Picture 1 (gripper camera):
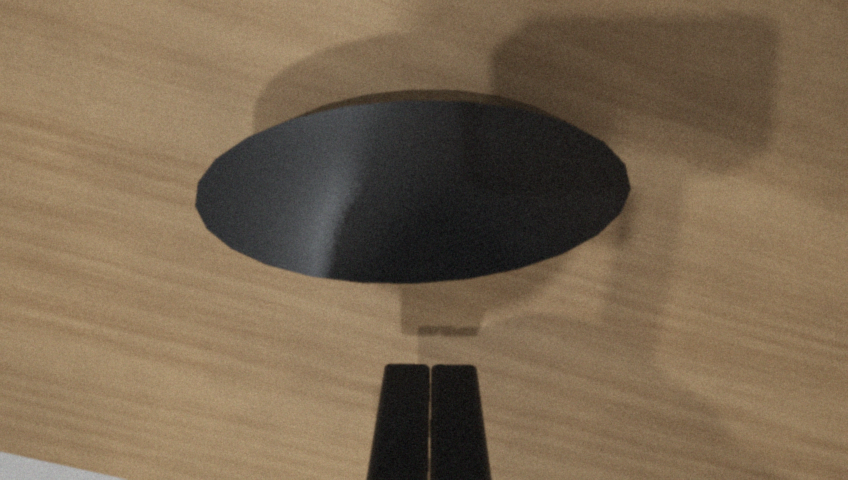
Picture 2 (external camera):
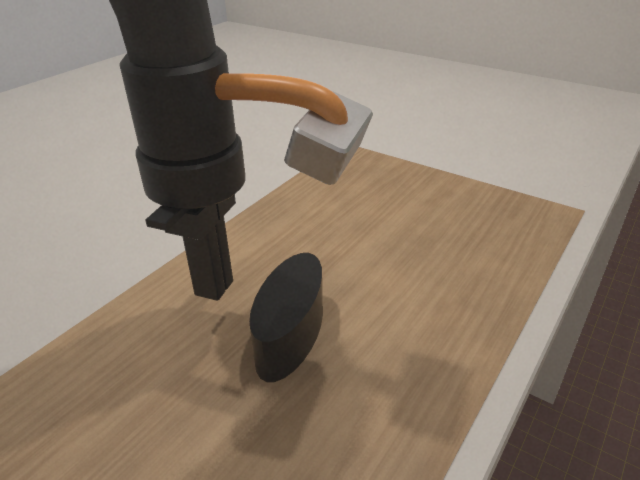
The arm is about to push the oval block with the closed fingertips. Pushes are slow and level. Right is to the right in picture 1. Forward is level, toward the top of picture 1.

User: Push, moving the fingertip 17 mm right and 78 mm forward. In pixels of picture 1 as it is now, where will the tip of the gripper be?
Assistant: (509, 99)

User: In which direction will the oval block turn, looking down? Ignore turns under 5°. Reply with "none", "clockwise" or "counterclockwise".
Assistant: counterclockwise
